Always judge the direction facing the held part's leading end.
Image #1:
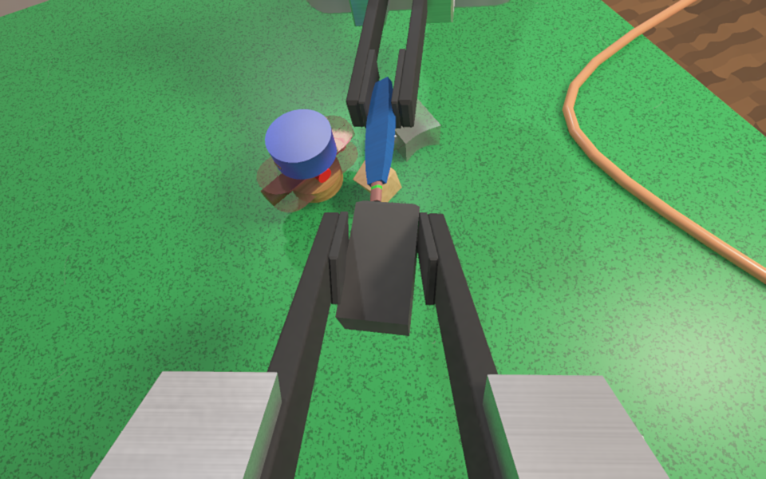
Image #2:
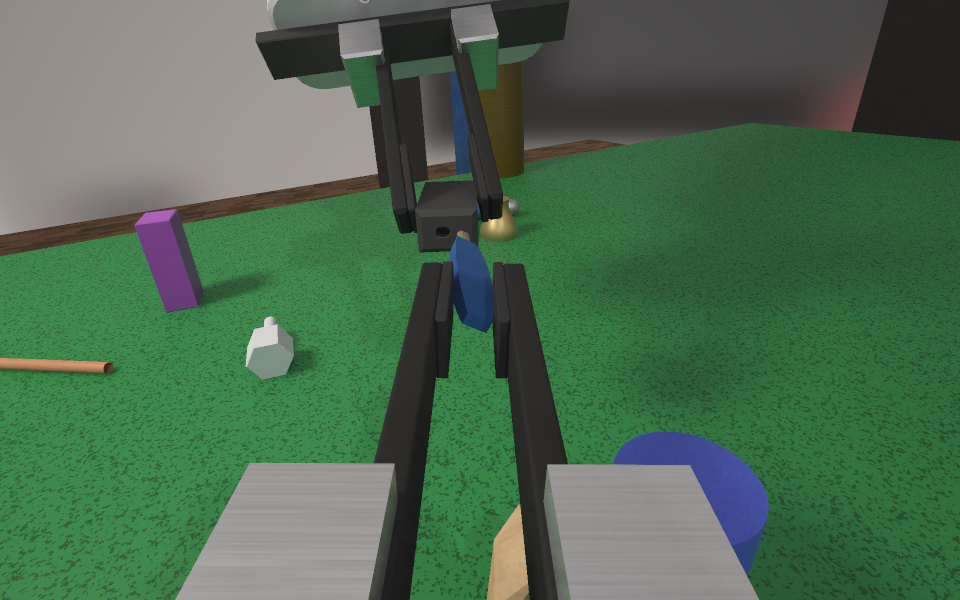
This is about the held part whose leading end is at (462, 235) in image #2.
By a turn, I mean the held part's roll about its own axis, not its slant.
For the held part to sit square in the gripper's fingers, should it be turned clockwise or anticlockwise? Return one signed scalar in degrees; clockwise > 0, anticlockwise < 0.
27
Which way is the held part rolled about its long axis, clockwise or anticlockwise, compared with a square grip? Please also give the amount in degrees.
Anticlockwise, 27°
